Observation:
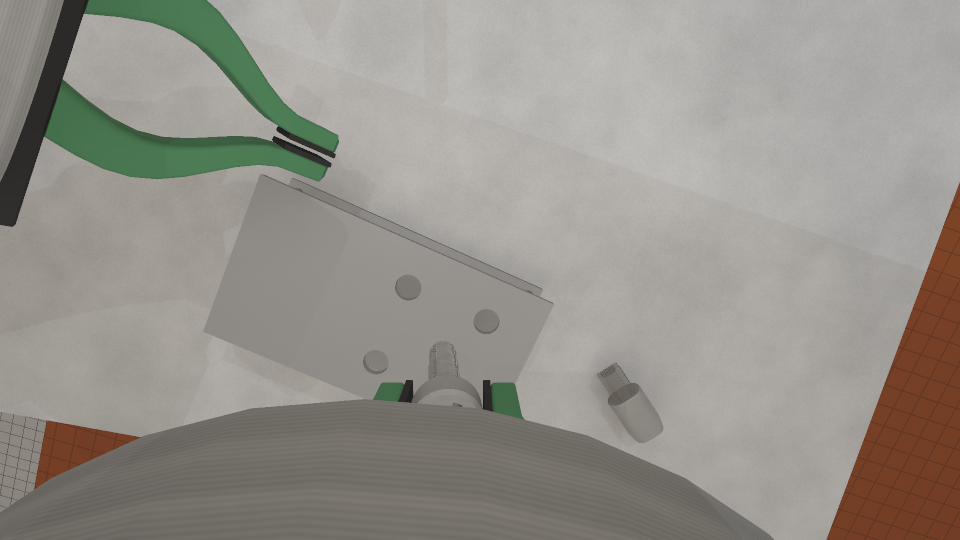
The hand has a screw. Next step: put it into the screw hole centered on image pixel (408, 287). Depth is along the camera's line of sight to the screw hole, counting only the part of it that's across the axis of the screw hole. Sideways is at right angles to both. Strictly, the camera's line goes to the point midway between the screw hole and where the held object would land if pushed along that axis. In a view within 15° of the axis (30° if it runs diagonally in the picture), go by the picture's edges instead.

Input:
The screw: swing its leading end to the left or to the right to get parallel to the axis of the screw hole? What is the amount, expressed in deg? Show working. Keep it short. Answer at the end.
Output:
Leading end at [442, 353]
30 mm back along its center line: [445, 389]
If it were straight, that would be at [435, 389]
The difference has a component of 9.0 px to the right
At about 3.38 px/mm, that's 9.0 / 3.38 = 2.7 mm
Its back end leans asin(2.7 / 30) = 5° that way, so its leading end points to the left
So: right, 5°
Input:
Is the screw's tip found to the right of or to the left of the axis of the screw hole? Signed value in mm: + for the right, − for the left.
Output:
22.2
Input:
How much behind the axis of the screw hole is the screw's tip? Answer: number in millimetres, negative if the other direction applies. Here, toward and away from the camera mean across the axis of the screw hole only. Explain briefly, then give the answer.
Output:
Leading end at [442, 353], screw hole at [408, 287]
Gap along the axis ≈ 24.6 mm
Pushed straight in, it lands at [446, 332]
Its miss has a component of 26.6 px away from the viewer
Scale that way ≈ 2.31 px/mm
Offset = 26.6 / 2.31 = 11.5 mm
So: 11.5
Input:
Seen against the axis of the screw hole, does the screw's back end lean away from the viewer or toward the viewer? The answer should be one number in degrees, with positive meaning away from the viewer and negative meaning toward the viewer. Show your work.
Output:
Leading end at [442, 353]
30 mm back along its center line: [445, 389]
If it were straight, that would be at [435, 389]
The difference has a component of 3.9 px toward the viewer
At about 3.21 px/mm, that's 3.9 / 3.21 = 1.2 mm
Its back end leans asin(1.2 / 30) = 2° that way, so its leading end points away from the viewer
So: -2
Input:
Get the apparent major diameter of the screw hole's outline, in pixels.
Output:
26 px
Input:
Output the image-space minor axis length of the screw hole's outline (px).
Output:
25 px
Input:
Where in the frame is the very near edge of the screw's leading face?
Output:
[447, 341]
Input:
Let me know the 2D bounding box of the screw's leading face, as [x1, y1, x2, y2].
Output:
[429, 340, 455, 365]
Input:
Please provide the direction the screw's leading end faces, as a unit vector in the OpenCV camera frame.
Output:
[-0.10, -0.15, 0.98]
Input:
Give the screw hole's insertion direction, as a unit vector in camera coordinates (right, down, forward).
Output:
[0.00, -0.16, 0.99]
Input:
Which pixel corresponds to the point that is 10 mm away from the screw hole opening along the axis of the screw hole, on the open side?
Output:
[404, 292]
